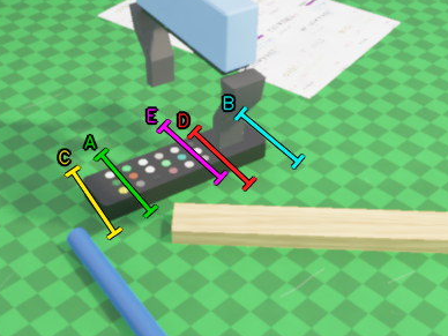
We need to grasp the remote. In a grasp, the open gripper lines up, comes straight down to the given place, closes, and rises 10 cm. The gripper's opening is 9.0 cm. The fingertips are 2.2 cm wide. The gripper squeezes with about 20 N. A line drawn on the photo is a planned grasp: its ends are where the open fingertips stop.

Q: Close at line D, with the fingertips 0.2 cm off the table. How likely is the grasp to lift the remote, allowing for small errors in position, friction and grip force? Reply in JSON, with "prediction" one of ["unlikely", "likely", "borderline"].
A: {"prediction": "likely"}
